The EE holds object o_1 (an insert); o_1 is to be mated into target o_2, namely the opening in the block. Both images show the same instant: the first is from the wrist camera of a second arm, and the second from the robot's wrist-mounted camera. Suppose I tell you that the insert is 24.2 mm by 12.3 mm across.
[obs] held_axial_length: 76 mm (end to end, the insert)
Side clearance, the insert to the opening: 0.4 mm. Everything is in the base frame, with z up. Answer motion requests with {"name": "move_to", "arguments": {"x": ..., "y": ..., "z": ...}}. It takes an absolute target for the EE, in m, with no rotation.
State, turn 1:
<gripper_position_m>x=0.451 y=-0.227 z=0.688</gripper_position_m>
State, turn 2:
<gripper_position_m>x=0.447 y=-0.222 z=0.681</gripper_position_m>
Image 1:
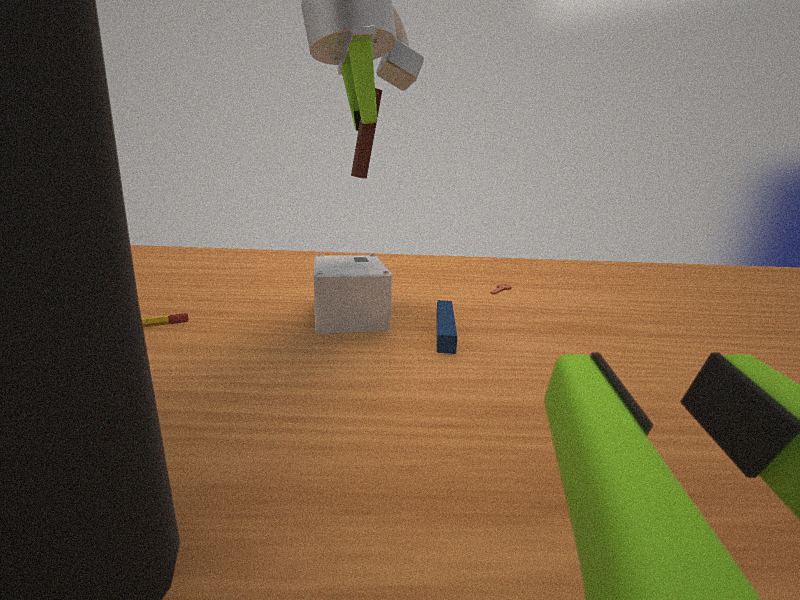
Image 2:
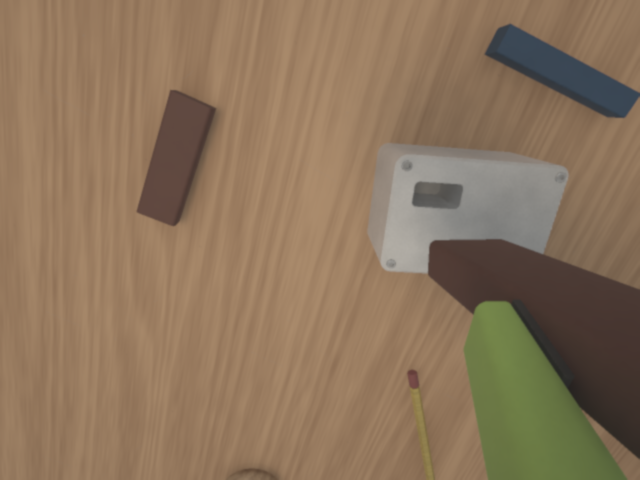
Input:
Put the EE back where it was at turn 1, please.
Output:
{"name": "move_to", "arguments": {"x": 0.451, "y": -0.227, "z": 0.688}}
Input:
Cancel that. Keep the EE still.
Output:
{"name": "move_to", "arguments": {"x": 0.447, "y": -0.222, "z": 0.681}}
